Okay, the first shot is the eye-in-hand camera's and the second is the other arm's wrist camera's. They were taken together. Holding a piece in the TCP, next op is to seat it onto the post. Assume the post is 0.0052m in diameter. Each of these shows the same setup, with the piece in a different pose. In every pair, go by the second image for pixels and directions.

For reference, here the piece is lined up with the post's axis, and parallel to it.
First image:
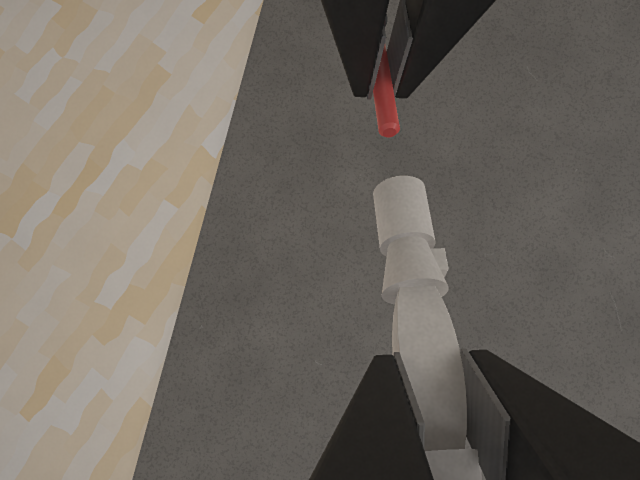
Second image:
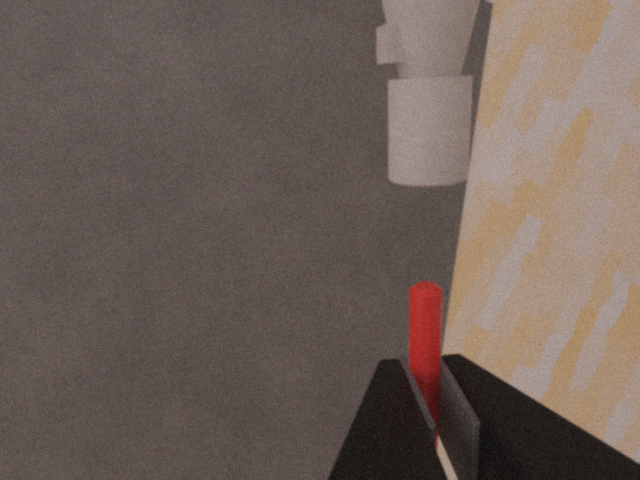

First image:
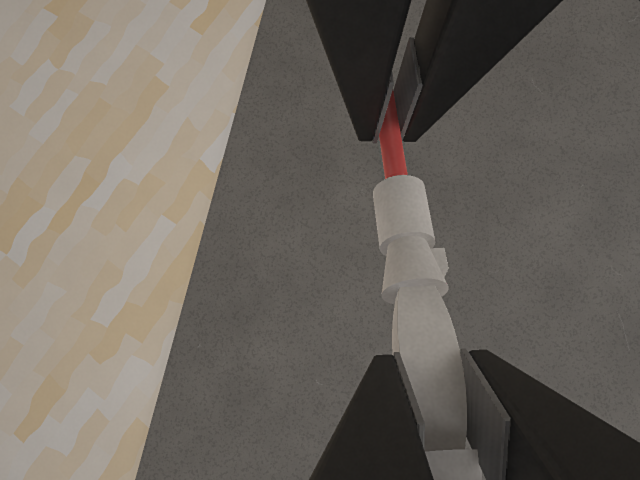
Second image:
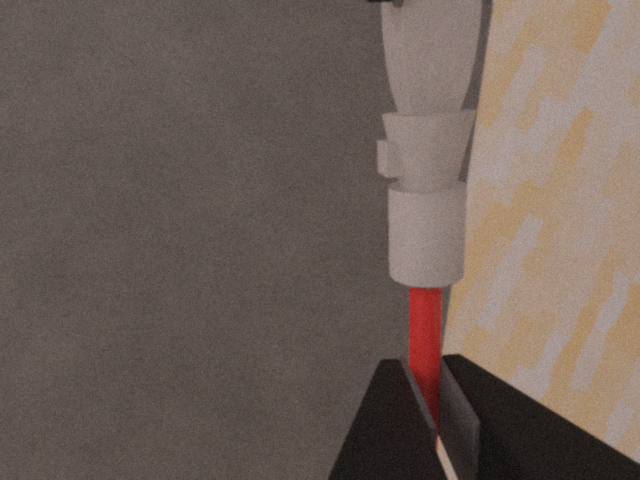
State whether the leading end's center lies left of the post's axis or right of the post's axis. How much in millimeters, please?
0.0 mm

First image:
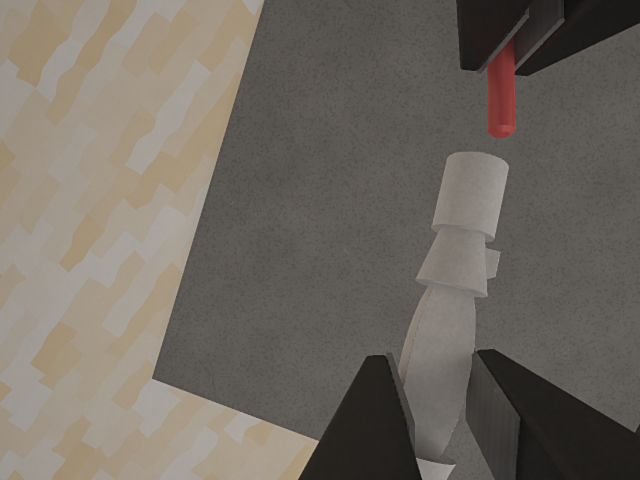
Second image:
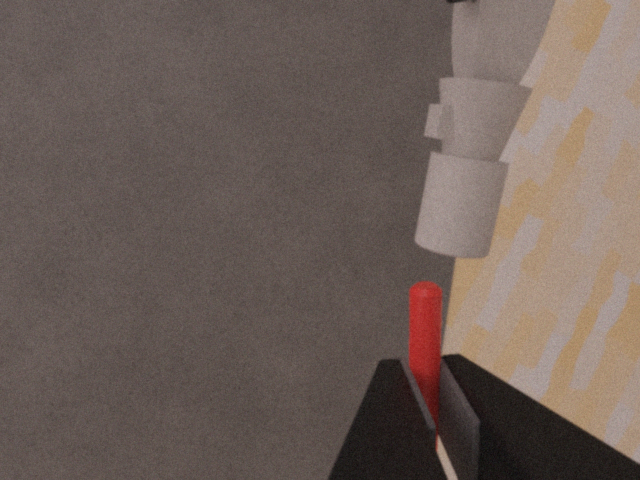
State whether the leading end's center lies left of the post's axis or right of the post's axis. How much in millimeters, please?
right, 3.7 mm
